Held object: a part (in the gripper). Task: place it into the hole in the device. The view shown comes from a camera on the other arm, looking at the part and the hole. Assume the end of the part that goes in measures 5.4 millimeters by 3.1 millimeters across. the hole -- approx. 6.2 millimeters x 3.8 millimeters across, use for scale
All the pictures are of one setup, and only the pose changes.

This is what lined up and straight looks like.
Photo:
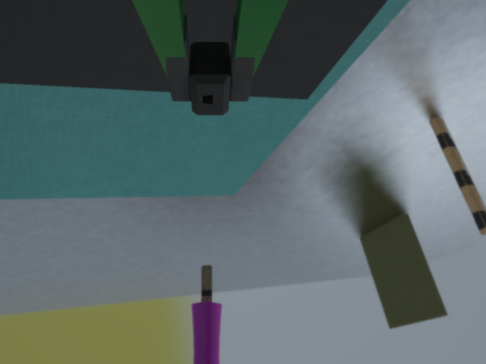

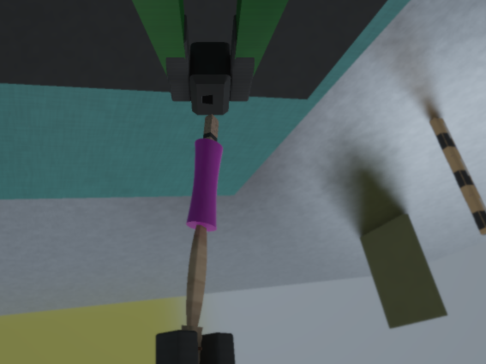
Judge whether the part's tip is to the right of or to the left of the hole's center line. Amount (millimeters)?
Right, 2 mm
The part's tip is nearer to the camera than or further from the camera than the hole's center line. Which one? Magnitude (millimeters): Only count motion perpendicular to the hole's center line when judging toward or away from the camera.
0 mm
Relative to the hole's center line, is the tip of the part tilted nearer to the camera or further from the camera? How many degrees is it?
Nearer, 3.4°
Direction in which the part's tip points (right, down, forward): [0.08, -0.92, 0.37]

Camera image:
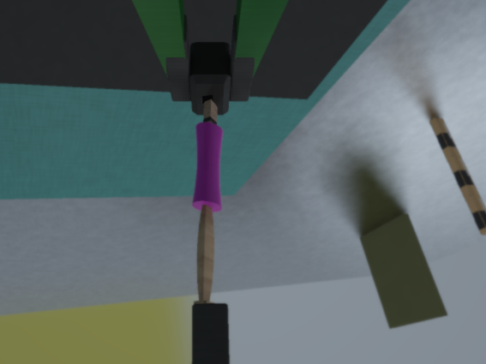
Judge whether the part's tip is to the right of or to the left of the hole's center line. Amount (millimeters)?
Right, 1 mm
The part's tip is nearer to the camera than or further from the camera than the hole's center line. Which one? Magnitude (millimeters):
Further, 2 mm
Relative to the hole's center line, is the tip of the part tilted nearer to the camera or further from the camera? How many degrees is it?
Nearer, 2.2°
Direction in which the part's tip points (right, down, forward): [0.03, -0.92, 0.39]

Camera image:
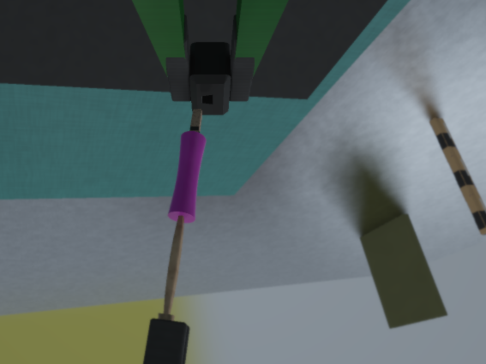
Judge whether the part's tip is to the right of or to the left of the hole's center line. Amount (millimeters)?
Left, 3 mm
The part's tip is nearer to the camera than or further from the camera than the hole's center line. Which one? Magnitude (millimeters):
Further, 1 mm
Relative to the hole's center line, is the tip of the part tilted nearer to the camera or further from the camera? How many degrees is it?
Nearer, 2.3°
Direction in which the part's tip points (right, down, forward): [0.12, -0.91, 0.39]

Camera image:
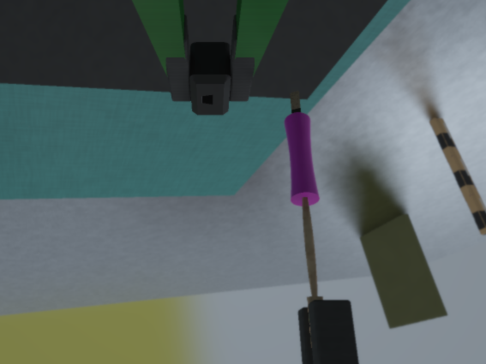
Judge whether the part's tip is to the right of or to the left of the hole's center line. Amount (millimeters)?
Right, 31 mm
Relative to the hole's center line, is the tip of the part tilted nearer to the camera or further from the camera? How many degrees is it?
0.0°
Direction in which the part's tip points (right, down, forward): [0.00, -0.90, 0.43]

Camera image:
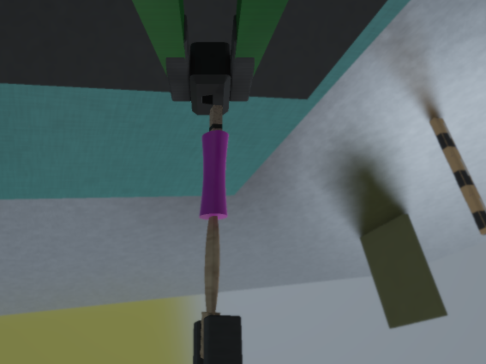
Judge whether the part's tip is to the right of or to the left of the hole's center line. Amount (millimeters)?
Right, 3 mm
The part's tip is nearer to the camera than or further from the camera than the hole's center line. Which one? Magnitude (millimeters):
0 mm
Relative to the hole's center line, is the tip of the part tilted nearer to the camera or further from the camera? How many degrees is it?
Nearer, 8.5°
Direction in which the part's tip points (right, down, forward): [0.03, -0.96, 0.29]

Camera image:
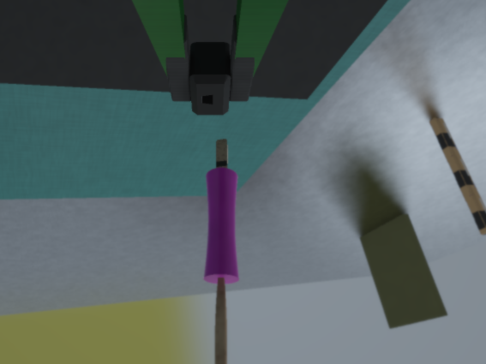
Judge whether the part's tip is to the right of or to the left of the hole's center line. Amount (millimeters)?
Right, 5 mm
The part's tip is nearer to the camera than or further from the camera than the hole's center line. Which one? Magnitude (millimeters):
Nearer, 19 mm
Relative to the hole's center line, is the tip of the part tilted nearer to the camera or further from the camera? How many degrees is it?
Further, 0.5°
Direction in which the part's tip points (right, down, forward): [0.02, -0.90, 0.43]
